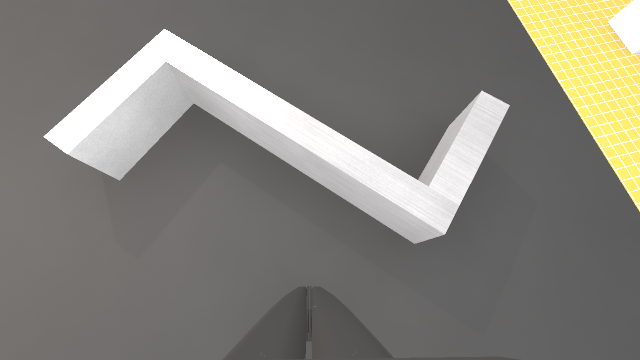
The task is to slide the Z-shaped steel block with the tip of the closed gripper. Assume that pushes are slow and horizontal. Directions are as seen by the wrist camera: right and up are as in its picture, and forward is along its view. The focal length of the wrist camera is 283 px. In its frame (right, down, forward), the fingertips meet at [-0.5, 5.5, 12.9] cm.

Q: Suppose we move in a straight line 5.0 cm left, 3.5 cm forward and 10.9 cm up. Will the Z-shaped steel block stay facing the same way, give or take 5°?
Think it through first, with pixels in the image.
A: The push goes from [309, 300] to [225, 87].
In the image, it goes mostly up.
The center of mass is at [291, 137]. Projected to the push's height, it's at [292, 146].
The push's line passes left of the center of mass.
Pushing up, left of the center of mass, turns it clockwise.
Answer: No
